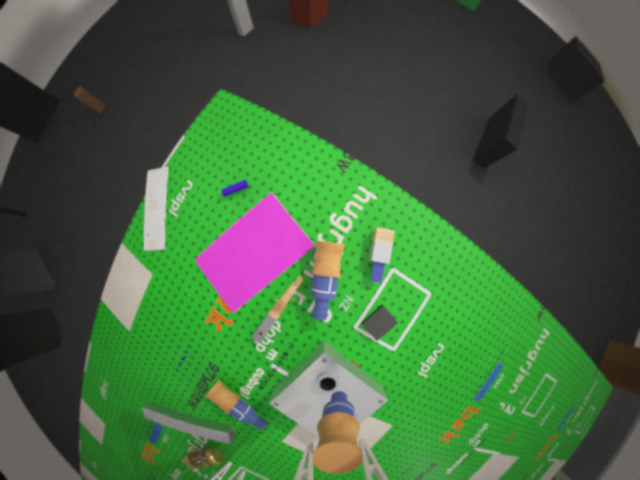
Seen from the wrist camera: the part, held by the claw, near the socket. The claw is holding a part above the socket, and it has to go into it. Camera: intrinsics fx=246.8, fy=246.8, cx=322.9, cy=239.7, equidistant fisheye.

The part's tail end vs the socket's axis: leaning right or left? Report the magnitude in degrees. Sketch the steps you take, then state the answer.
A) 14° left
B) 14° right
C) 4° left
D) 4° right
Leading end at [339, 397]
50 mm back along its center line: [338, 433]
If it were straight, that would be at [344, 434]
The difference has a component of 5.9 px left
At about 1.52 px/mm, that's 5.9 / 1.52 = 3.9 mm
Its tail end leans asin(3.9 / 50) = 4° that way, so its leading end points right
So: C
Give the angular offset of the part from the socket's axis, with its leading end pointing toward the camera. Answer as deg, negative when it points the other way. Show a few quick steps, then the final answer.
If it were straight, the part would be seen about 33° from end-on
It's seen about 31° from end-on
Its tail end leans 33 - 31 = 2° toward the camera, so its leading end points away from the camera
So: -2
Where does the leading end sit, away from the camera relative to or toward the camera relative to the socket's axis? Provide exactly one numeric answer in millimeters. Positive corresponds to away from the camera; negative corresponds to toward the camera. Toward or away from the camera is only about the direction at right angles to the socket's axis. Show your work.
Leading end at [339, 397], socket at [327, 384]
Gap along the axis ≈ 29.0 mm
Pushed straight in, it lands at [337, 381]
Its miss has a component of 1.9 px toward the camera
Scale that way ≈ 0.87 px/mm
Offset = 1.9 / 0.87 = 2.2 mm
So: -2.2
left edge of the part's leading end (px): [331, 397]
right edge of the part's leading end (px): [347, 396]
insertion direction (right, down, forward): [-0.01, 0.06, 1.00]
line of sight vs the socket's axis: 30°
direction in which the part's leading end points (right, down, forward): [0.07, 0.09, 0.99]
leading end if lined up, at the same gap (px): [328, 400]
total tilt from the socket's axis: 5°
